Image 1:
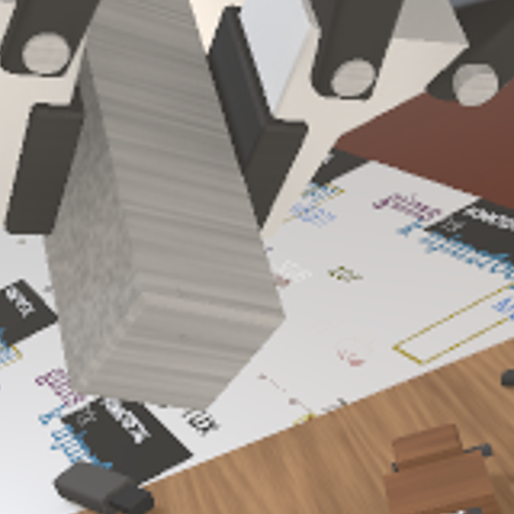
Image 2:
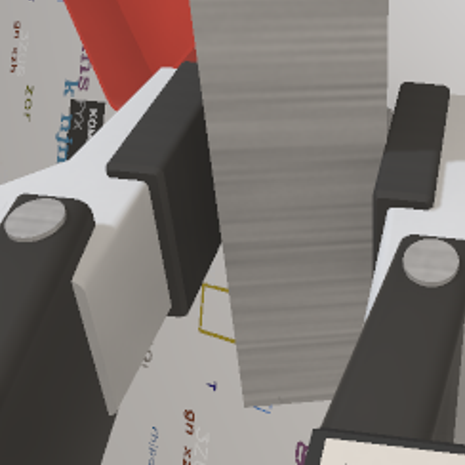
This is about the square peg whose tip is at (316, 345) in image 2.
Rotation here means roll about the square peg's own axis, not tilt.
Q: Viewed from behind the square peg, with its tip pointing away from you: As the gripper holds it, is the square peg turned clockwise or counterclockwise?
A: Counterclockwise

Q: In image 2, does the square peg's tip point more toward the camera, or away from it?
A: Away
